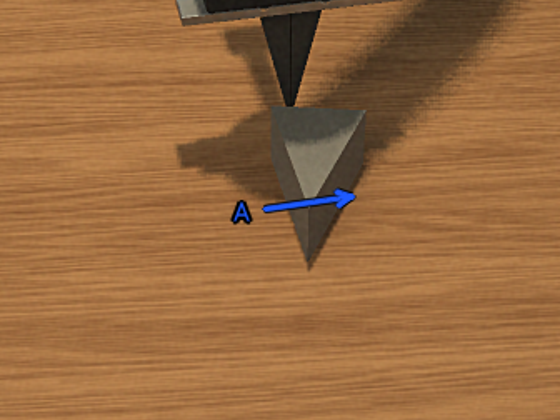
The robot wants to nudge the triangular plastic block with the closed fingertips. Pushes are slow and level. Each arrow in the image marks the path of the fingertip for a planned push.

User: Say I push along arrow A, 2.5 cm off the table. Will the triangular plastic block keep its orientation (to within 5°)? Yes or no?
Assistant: No
